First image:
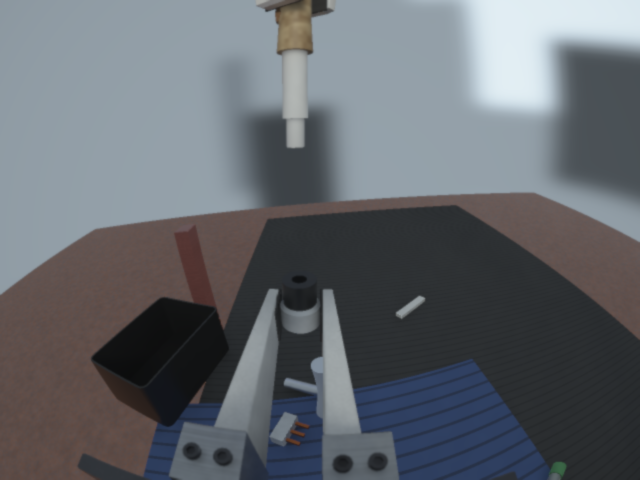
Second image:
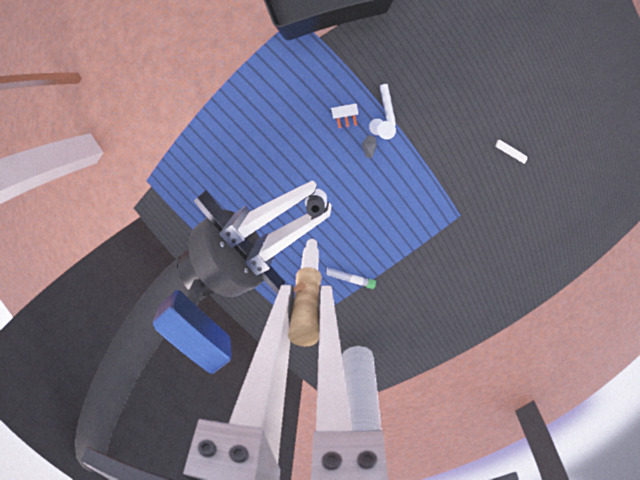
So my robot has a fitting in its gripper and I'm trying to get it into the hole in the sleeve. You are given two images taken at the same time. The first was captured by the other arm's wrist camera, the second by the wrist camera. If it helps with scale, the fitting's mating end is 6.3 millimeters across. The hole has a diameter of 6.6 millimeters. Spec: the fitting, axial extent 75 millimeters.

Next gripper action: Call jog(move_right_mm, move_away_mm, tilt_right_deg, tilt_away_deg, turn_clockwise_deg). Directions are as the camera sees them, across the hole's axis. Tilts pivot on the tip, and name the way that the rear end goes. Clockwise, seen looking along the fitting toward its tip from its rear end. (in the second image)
jog(0.0, 0.0, 0, 0, 0)

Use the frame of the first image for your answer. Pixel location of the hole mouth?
(299, 279)

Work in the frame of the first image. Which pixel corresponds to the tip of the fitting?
(295, 147)

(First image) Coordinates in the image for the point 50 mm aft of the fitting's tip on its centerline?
(295, 14)

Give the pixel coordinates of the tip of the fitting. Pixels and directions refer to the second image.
(312, 243)

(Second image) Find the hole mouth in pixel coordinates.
(315, 208)

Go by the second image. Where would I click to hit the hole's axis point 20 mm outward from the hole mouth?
(314, 219)

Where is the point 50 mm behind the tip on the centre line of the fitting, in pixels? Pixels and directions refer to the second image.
(307, 296)

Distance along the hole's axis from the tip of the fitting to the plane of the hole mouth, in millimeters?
54.0 mm

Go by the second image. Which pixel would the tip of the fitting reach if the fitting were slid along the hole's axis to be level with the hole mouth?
(315, 208)

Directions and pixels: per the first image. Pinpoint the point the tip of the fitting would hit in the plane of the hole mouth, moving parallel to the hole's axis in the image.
(299, 279)

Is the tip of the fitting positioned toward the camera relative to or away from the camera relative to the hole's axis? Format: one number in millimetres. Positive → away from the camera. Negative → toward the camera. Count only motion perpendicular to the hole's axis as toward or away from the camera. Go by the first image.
0.0

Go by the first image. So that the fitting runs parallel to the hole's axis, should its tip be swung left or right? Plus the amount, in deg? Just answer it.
0 degrees
